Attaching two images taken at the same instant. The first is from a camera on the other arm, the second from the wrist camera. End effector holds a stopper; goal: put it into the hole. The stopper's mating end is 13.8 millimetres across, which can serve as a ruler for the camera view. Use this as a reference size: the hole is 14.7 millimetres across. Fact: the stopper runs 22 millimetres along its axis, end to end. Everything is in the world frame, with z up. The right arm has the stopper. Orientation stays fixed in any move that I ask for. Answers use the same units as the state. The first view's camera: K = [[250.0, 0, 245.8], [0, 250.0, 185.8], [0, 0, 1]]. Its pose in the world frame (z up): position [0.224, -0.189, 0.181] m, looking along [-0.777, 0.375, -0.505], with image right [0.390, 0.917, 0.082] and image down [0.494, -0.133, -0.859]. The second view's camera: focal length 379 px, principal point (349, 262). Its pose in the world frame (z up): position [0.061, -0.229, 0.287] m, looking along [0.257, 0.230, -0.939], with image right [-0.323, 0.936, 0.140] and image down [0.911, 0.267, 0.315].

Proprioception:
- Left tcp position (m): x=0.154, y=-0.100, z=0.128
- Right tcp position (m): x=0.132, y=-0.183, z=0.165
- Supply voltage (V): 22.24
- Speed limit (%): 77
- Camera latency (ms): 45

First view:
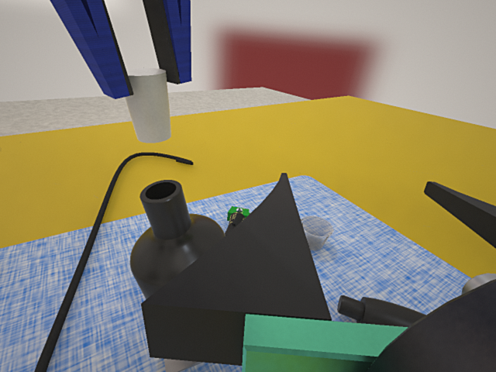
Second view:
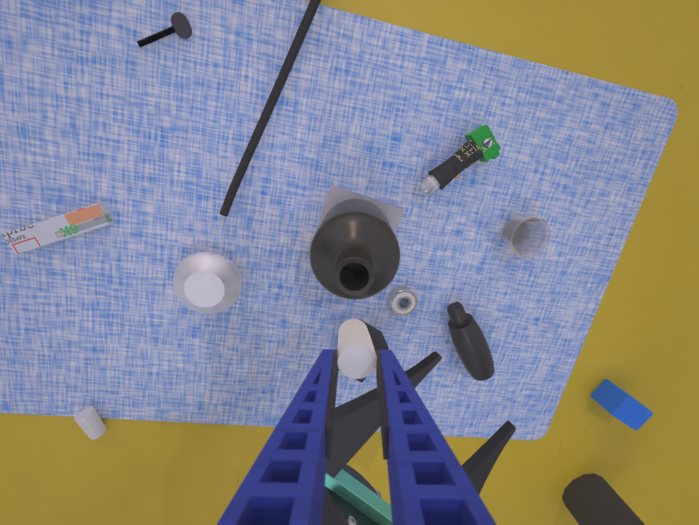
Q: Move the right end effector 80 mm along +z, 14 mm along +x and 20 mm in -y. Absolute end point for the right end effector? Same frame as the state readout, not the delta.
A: x=0.146, y=-0.203, z=0.245

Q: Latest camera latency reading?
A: 45 ms

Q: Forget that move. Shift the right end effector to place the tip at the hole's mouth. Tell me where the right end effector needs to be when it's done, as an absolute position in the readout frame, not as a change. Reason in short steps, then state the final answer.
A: Now at x=0.132, y=-0.183, z=0.165
Move by x=-0.013, y=0.001, z=-0.032
x: 0.132 - 0.013 = 0.119
y: -0.183 + 0.001 = -0.182
z: 0.165 - 0.032 = 0.133
Answer: x=0.119, y=-0.182, z=0.133
